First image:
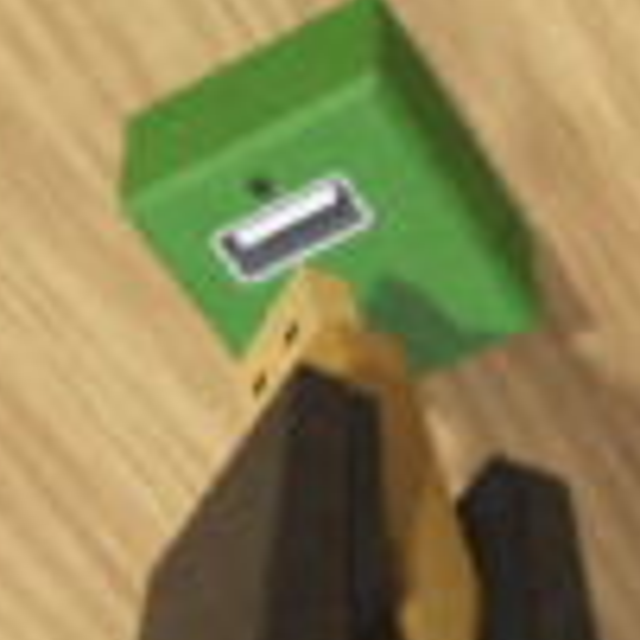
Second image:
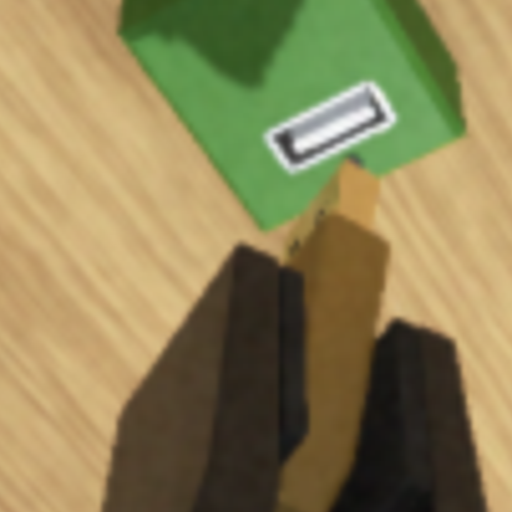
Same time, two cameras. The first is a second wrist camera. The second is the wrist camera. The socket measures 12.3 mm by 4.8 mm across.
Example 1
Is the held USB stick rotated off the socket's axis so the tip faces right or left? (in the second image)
right
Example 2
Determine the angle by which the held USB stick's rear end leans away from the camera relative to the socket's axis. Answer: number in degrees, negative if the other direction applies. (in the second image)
1
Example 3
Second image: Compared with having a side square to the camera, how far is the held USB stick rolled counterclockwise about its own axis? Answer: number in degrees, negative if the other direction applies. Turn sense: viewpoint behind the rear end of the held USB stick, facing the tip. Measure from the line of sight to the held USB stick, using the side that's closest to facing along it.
-21
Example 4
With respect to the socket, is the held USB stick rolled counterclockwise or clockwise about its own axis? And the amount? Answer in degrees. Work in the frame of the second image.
counterclockwise, 30 deg
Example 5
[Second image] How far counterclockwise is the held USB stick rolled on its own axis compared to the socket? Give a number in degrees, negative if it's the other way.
30
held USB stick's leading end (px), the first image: (289, 328)
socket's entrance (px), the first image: (291, 229)
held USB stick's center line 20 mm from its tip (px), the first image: (328, 477)
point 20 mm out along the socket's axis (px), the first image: (288, 370)
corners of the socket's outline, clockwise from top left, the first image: (216, 239), (338, 178), (366, 219), (245, 279)
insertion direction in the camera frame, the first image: [-0.02, -0.66, 0.75]
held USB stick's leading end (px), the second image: (333, 206)
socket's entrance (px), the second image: (330, 127)
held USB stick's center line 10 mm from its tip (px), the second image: (320, 268)
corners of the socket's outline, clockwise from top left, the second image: (269, 135), (369, 86), (390, 119), (292, 167)
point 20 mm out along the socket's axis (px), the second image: (335, 239)
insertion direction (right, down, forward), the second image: [-0.02, -0.66, 0.75]
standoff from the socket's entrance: 14 mm
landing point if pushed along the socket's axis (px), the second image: (330, 127)
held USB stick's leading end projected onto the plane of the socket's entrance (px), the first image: (291, 229)
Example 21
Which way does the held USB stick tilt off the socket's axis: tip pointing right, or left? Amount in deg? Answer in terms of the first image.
left, 9 deg
